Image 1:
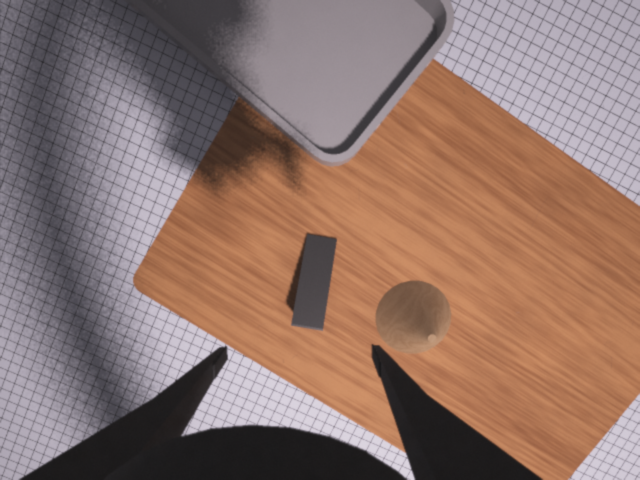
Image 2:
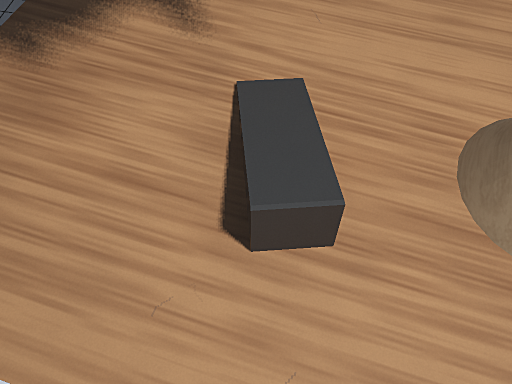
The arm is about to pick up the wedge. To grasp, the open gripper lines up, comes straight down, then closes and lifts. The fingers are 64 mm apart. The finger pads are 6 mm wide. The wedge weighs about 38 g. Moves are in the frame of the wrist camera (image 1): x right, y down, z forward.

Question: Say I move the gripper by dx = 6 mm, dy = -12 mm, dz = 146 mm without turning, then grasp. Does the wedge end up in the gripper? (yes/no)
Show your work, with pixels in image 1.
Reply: Open fingertips: (285, 277) and (348, 276)
Their height above the table: 7 mm
Way in: clear.
The fingers overlap it by 11 mm from their tips.
Width at the pads: 32 mm
Once gripped, the pads press on it about 10° from head-on.
Weight: about 38 g
Center of mass: (312, 290), 13 mm horizontally from the middle of where it's gripped
The pads can hold that.
Answer: yes

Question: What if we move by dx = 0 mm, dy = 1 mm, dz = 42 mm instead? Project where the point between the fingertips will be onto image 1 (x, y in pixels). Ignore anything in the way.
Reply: (305, 323)

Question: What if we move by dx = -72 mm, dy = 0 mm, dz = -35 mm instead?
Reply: (55, 401)

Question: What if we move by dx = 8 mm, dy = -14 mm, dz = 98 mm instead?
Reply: (318, 282)

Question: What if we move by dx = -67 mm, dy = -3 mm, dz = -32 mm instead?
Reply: (82, 383)

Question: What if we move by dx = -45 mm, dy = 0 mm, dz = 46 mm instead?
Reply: (232, 319)

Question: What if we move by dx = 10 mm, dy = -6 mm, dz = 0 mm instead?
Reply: (322, 338)

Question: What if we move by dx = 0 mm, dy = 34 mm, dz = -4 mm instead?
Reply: (298, 435)

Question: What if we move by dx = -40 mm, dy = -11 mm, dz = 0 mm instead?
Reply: (209, 327)
